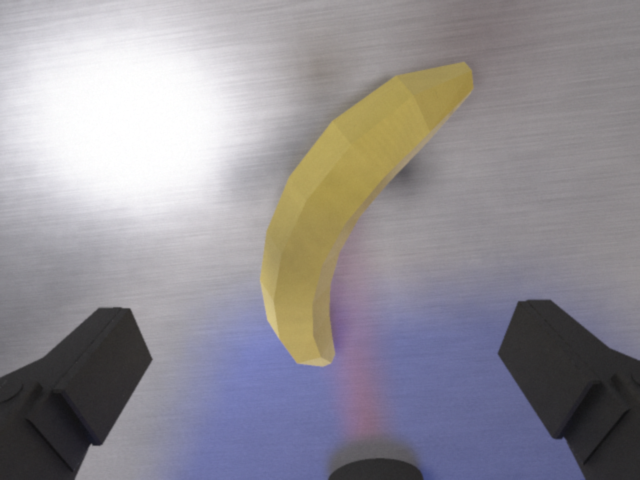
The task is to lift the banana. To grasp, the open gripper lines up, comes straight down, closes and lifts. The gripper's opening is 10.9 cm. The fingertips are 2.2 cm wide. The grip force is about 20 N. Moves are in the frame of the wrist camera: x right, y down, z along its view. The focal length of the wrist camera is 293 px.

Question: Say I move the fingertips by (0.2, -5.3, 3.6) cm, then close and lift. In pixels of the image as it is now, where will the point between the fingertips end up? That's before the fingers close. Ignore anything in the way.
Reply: (327, 179)

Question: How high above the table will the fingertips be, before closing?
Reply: 1.0 cm

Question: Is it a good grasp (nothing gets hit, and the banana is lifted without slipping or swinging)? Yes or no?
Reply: Yes
